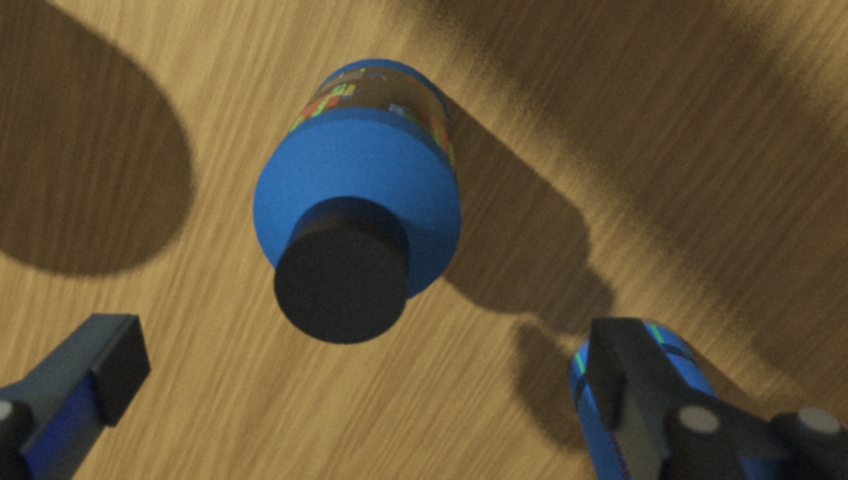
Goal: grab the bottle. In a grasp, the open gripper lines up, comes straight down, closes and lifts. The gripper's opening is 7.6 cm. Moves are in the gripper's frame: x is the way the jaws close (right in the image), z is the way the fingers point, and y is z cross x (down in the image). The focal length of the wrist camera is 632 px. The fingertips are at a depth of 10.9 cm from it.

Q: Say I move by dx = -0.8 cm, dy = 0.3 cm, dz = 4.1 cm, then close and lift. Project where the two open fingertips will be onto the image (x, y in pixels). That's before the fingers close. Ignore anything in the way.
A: (182, 250) and (509, 253)

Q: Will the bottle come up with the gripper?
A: Yes.

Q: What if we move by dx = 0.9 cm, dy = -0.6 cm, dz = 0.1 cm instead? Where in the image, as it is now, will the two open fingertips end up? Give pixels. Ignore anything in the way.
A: (195, 308) and (643, 311)

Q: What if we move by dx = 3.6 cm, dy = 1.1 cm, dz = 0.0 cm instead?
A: (358, 393) and (782, 396)

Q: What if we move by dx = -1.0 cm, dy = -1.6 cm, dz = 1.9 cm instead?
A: (115, 210) and (520, 213)
